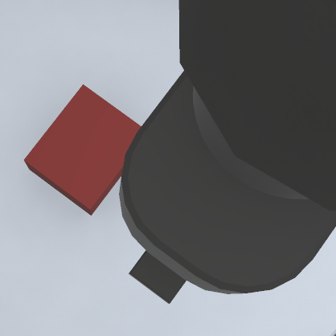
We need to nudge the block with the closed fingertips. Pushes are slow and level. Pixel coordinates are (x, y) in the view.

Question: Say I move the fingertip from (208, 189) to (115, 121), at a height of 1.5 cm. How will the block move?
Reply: It slides, and turns counterclockwise by about 35° (seen from above).

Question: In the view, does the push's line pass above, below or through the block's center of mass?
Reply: Above it

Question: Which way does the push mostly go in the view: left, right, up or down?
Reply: left
